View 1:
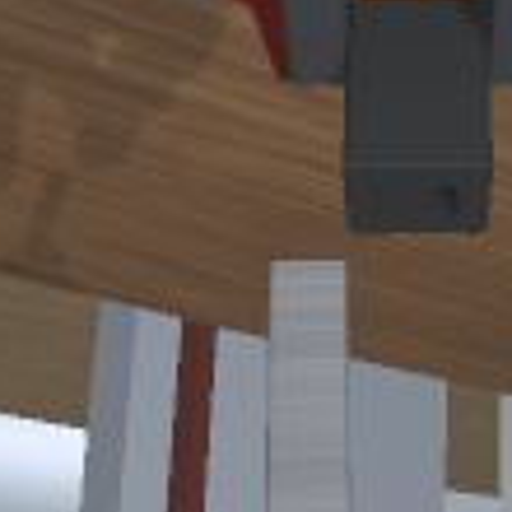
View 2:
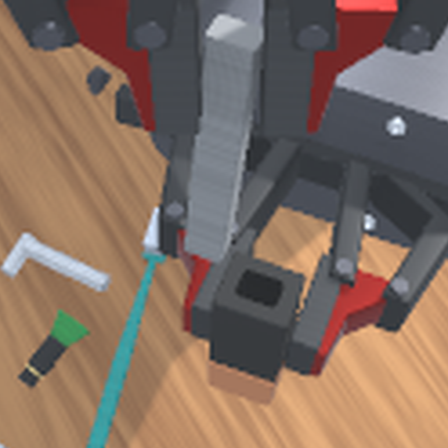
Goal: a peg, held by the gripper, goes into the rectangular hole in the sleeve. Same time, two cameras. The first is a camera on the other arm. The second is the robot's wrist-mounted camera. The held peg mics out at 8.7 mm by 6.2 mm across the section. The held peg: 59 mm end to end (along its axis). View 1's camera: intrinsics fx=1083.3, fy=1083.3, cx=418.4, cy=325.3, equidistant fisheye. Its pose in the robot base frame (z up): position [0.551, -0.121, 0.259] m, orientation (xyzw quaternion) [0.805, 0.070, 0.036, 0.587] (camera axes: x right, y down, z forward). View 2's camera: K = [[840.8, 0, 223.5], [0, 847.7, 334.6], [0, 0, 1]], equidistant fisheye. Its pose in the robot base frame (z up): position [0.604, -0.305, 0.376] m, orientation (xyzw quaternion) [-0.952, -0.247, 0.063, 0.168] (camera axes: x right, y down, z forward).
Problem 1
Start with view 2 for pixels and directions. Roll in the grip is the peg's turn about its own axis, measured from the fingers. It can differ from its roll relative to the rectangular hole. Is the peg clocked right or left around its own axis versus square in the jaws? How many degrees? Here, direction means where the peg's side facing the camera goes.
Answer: left, 21°

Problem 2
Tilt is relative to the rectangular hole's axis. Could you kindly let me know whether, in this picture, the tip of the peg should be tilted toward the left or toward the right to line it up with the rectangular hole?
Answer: The tip should be tilted toward the right.

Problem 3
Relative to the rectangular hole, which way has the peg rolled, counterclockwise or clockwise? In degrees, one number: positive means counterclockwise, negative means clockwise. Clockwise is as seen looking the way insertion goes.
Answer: -1

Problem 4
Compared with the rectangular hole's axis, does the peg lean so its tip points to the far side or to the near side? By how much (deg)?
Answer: near side, 1°

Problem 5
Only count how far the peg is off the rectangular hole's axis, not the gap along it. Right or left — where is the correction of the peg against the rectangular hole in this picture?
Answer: Right

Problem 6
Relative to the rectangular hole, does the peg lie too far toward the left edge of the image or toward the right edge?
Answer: It lies too far toward the left edge.

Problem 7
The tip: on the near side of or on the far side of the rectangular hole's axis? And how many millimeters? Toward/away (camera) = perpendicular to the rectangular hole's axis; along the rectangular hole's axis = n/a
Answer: far side, 3 mm
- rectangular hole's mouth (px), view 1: (417, 202)
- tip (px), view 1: (309, 274)
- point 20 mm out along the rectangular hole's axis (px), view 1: (417, 352)
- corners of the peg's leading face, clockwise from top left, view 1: (269, 261), (345, 259), (347, 287), (274, 289)
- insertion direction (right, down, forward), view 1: [0.00, -0.89, 0.45]
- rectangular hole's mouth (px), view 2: (259, 288)
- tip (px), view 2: (207, 246)
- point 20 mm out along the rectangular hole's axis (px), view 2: (267, 235)
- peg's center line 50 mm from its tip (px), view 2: (231, 72)
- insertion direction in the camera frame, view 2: [-0.04, 0.48, 0.88]
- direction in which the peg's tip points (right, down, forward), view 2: [-0.10, 0.49, 0.86]
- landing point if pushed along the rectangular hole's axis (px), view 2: (205, 271)
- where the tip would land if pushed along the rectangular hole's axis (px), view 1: (313, 204)

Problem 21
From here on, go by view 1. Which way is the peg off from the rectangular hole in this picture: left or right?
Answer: left

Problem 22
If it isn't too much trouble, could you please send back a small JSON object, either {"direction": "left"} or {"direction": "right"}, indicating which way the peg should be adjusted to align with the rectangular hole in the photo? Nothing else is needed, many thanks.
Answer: {"direction": "right"}

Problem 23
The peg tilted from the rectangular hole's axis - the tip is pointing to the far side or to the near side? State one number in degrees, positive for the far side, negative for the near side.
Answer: 2
